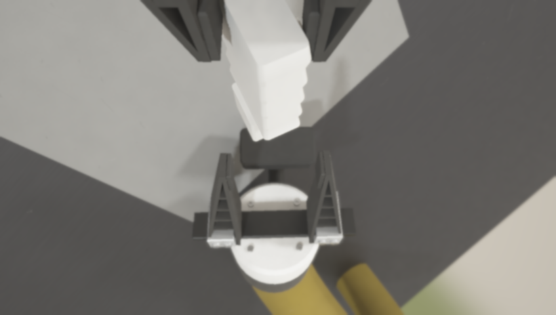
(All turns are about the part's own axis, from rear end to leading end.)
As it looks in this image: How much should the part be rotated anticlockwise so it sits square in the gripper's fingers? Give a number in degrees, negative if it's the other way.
-25.6
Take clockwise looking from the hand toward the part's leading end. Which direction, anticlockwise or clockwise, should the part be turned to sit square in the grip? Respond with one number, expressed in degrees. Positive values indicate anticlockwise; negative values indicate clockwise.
-25.6
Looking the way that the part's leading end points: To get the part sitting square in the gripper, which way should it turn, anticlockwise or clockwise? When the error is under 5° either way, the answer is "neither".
Clockwise
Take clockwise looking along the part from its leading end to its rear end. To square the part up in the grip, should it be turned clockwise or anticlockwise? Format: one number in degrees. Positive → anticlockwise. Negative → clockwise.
+25.6
